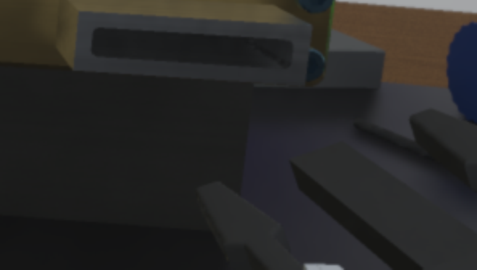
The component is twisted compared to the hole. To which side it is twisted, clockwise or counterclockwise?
Counterclockwise

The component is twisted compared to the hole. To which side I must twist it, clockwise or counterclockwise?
Clockwise

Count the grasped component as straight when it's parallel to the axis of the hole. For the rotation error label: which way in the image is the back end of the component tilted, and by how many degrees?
Right, 2°

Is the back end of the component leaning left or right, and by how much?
Right, 2°

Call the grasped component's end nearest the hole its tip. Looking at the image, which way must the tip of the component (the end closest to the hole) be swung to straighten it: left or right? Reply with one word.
right

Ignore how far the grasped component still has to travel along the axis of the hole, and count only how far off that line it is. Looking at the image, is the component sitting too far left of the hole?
Yes

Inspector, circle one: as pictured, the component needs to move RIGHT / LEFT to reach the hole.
Right

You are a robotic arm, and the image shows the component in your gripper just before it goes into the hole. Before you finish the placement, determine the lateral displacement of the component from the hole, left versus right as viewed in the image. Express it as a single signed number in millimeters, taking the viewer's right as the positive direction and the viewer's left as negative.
-3 mm
